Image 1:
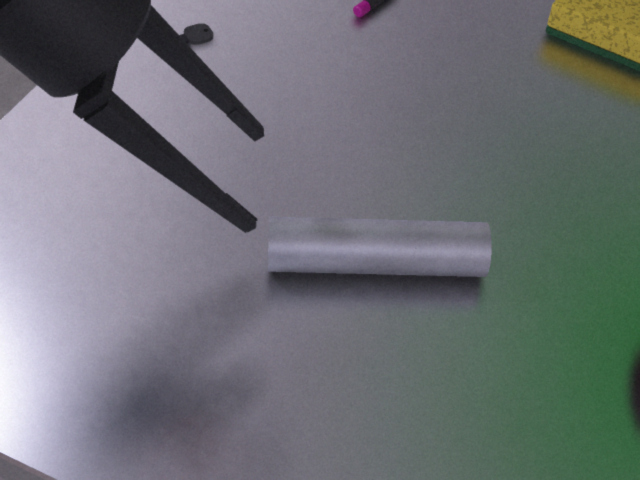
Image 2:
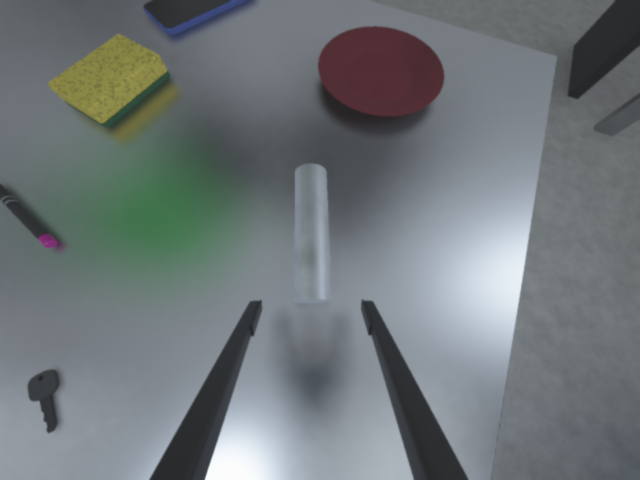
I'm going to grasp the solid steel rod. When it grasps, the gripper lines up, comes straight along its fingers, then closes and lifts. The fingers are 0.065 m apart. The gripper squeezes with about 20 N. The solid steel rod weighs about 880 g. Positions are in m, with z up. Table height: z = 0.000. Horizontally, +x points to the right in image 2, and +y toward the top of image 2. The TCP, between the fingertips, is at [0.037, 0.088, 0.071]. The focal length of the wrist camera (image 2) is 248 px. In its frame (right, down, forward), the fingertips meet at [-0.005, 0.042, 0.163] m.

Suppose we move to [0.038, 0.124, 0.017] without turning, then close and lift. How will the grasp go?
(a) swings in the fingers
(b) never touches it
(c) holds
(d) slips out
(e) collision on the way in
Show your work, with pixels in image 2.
Open fingertips: [278, 269] and [349, 269]
Their height above the table: 0.017 m
Way in: clear.
The fingers overlap it by 0.023 m from their tips.
Width at the pads: 0.032 m
Once gripped, the pads press on it head-on.
Weight: about 880 g
Center of mass: [311, 231]
That's more twist than the pads can resist.
Answer: a

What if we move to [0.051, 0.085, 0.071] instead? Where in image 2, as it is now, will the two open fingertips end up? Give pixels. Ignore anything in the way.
[283, 310] and [382, 309]

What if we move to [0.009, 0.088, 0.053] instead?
[227, 306] and [317, 306]

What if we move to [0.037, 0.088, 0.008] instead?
[275, 311] and [348, 310]
